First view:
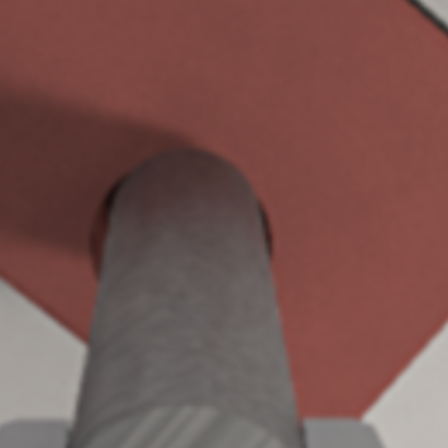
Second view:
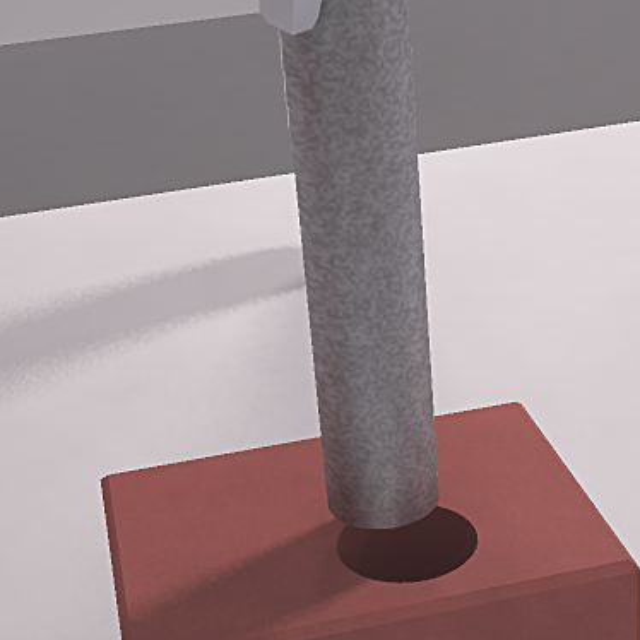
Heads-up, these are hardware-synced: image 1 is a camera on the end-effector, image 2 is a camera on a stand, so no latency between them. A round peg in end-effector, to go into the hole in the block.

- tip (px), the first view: (186, 221)
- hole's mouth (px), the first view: (180, 247)
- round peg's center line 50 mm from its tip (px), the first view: (186, 321)
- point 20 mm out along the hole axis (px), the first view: (180, 283)
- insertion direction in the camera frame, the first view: [0.00, -0.32, 0.95]
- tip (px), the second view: (383, 498)
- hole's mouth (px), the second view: (406, 541)
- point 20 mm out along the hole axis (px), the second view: (399, 446)
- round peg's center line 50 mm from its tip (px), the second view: (362, 244)
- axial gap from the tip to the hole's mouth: 7.2 mm
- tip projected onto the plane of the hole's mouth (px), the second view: (386, 531)
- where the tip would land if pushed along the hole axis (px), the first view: (186, 210)
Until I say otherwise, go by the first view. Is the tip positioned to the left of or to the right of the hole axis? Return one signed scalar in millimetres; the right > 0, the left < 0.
0.7
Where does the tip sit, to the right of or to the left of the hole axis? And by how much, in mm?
right, 0.7 mm
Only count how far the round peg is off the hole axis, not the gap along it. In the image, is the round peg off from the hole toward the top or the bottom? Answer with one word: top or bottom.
top
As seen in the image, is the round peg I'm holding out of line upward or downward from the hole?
upward
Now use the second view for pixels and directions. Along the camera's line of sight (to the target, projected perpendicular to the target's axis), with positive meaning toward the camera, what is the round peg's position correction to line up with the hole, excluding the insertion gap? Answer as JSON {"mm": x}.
{"mm": 3.9}
